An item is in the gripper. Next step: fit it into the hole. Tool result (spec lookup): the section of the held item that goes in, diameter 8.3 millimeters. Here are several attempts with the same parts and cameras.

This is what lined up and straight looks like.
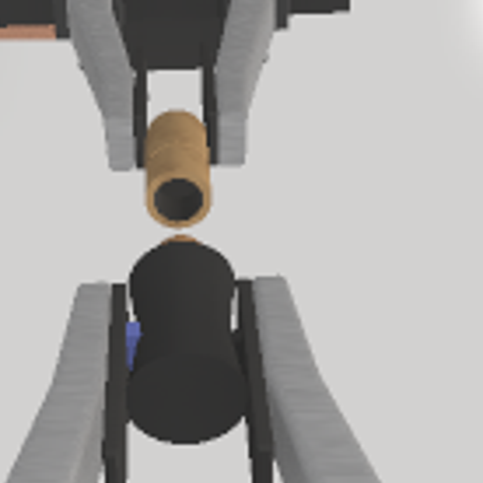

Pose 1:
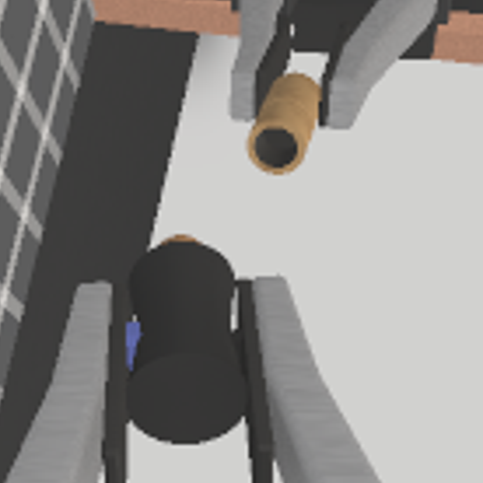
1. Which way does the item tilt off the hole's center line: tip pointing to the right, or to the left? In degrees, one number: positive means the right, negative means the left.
-16
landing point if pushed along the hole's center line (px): (239, 134)

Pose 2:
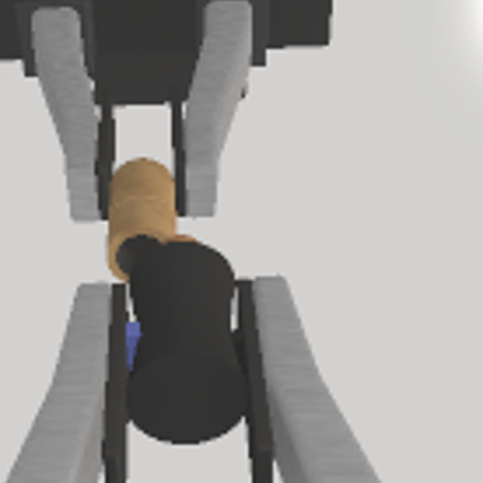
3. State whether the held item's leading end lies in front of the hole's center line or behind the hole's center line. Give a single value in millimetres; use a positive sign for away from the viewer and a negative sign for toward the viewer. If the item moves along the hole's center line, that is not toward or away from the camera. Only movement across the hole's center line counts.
-2.0
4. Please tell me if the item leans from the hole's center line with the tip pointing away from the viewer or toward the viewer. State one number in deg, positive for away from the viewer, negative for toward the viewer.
-1
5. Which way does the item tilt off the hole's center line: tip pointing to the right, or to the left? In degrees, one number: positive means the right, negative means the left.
0
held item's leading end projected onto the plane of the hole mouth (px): (180, 246)

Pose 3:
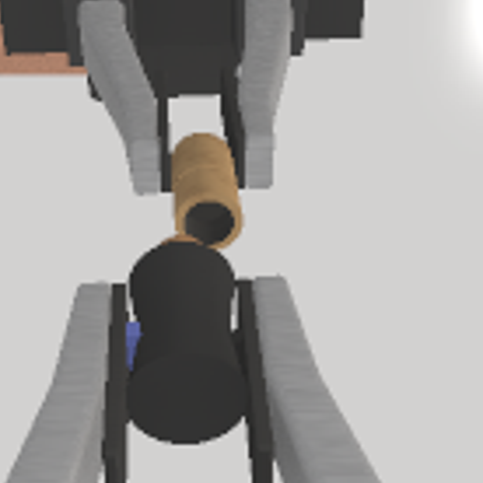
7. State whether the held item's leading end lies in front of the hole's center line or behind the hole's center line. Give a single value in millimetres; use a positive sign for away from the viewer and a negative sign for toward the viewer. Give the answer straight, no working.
-1.2
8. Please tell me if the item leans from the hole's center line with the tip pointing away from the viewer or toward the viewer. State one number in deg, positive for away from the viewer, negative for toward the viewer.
-2
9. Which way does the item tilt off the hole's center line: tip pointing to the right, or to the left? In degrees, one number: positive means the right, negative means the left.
1
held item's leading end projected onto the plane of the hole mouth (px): (178, 219)
